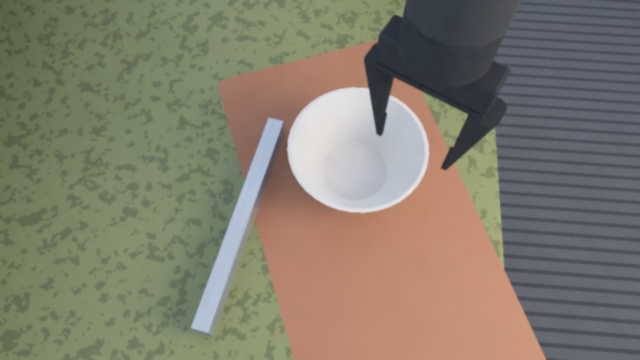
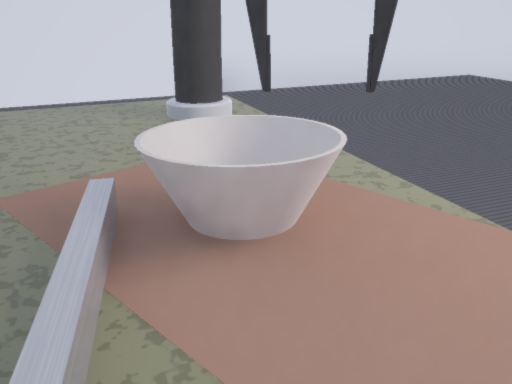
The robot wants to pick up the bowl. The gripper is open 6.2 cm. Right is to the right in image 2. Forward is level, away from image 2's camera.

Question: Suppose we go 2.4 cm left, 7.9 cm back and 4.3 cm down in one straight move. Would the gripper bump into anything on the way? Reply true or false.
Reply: true
